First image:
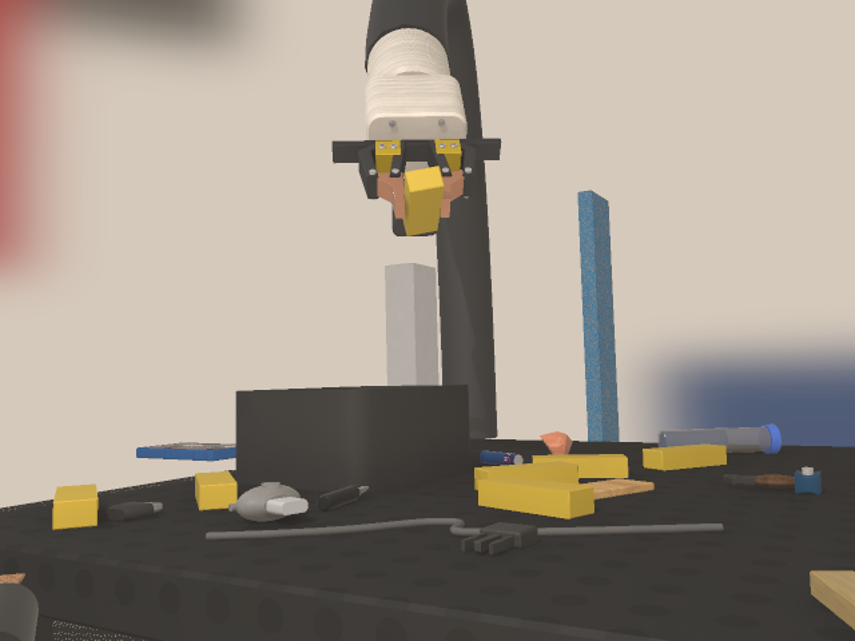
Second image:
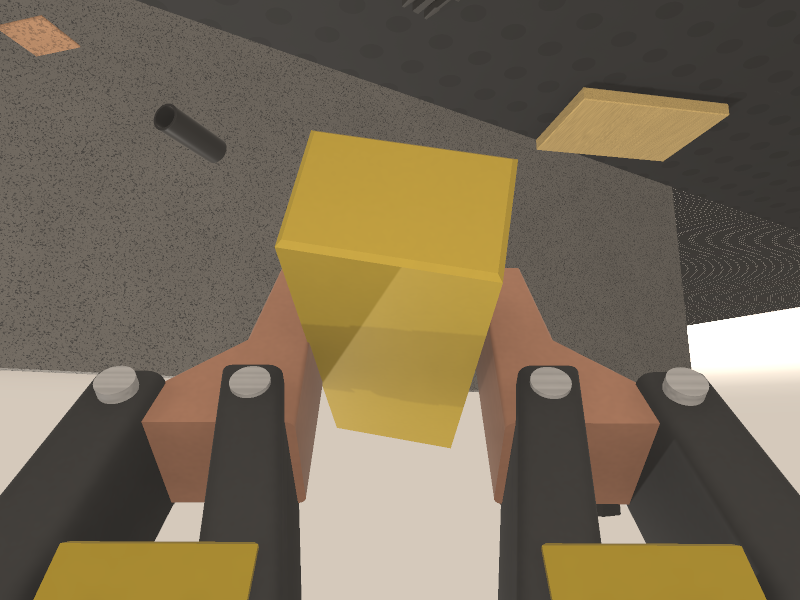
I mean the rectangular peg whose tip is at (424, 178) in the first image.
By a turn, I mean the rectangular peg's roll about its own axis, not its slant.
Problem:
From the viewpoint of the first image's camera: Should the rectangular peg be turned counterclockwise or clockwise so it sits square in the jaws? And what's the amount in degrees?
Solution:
clockwise, 10.1°

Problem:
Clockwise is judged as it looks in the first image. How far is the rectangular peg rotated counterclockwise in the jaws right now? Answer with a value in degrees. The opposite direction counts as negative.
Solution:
10.1

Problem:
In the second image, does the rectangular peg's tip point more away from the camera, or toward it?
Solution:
away

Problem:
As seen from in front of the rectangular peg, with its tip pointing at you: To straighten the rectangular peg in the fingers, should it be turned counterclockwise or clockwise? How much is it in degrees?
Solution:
clockwise, 10.1°
